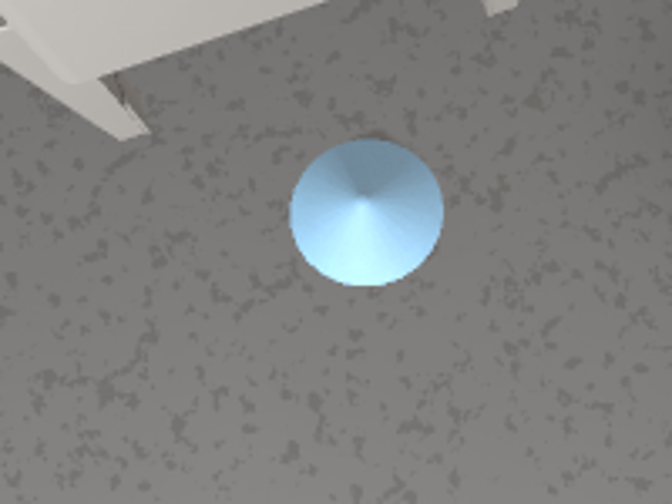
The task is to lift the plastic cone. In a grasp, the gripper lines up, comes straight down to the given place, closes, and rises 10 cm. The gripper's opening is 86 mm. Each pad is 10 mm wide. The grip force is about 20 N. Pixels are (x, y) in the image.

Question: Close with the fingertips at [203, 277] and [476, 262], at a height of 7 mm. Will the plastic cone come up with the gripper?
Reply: No.
